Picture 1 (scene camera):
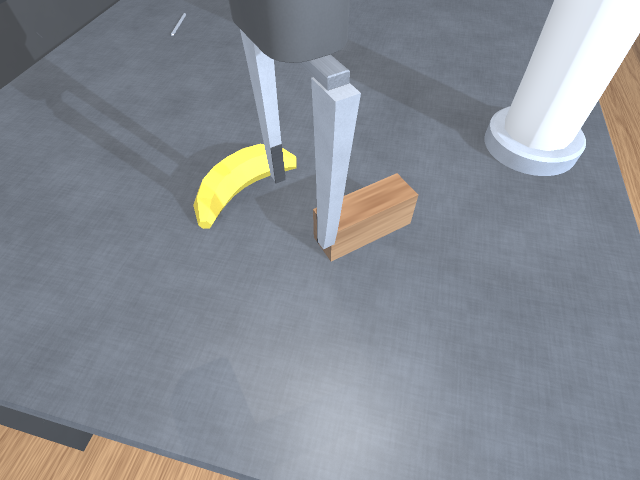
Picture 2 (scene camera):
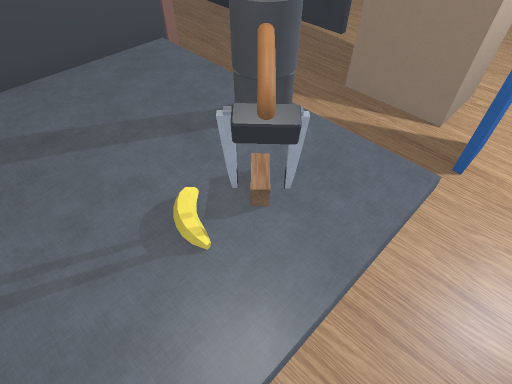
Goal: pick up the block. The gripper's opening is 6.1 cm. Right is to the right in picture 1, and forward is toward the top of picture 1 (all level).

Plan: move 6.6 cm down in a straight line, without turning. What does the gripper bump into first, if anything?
The table
